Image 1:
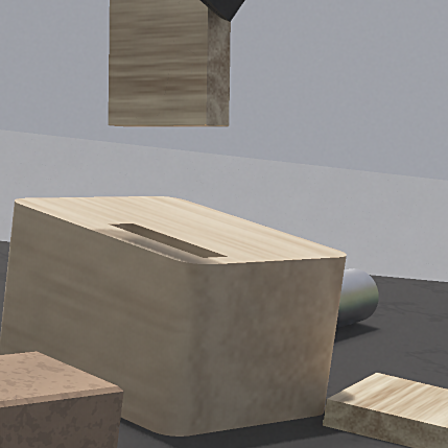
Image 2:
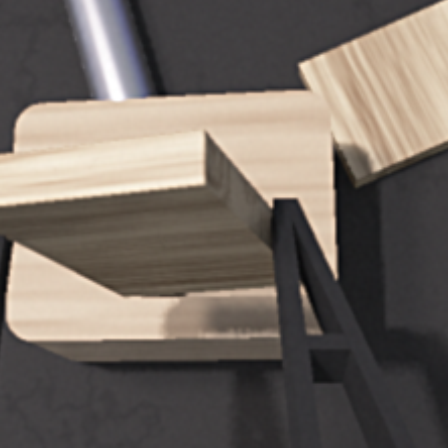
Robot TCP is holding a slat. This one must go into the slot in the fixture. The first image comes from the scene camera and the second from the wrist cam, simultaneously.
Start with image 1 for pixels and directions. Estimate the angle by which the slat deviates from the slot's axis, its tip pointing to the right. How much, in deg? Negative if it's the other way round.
6
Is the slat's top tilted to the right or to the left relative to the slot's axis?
left
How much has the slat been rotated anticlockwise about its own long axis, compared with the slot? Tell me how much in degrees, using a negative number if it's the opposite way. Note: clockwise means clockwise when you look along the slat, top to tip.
0
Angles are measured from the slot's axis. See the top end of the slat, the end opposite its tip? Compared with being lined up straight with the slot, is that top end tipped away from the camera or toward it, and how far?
Away from the camera, 9 degrees.
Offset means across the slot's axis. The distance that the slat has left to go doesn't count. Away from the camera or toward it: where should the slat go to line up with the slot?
Away from it
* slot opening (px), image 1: [167, 240]
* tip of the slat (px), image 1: [167, 126]
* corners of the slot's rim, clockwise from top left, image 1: [107, 224], [133, 223], [228, 256], [203, 257]
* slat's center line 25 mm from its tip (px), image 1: [168, 18]
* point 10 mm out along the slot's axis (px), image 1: [172, 198]
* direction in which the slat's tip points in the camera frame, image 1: [-0.03, 1.00, 0.06]
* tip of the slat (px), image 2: [212, 272]
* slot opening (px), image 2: [224, 278]
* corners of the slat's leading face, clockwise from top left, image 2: [125, 261], [305, 246], [306, 285], [124, 297]
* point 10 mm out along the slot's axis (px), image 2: [219, 268]
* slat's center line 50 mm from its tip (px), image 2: [101, 191]
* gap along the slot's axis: 27.4 mm
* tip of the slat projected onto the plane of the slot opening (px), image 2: [226, 298]
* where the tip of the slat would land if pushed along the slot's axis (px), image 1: [153, 241]
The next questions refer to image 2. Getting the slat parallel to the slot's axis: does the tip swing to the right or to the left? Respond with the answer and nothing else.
left
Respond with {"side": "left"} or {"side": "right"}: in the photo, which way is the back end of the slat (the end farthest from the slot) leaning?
{"side": "left"}
